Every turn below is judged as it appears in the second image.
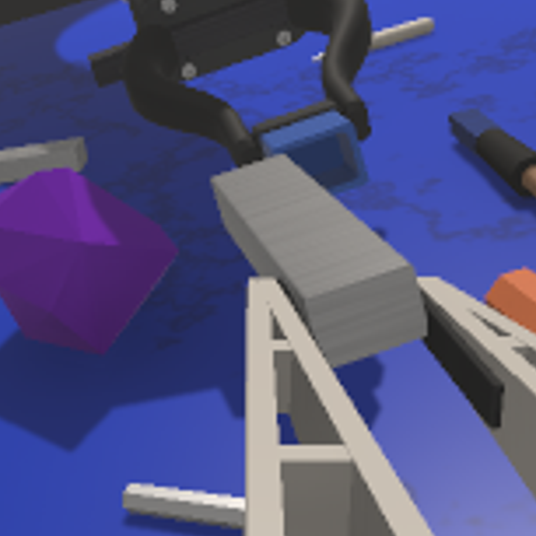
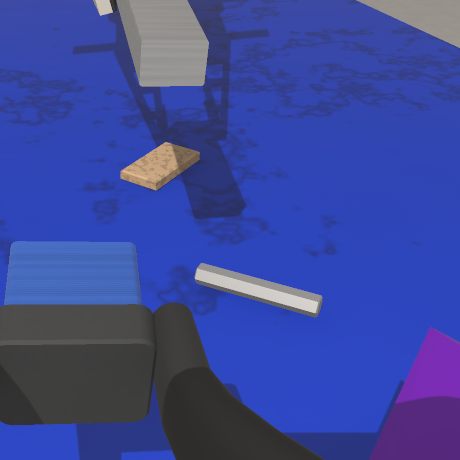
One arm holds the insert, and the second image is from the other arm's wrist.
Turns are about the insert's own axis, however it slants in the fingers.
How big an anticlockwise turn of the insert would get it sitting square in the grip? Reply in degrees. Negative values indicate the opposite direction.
17
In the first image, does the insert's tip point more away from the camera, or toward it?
away
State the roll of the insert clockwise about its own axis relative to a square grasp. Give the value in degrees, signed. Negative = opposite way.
17
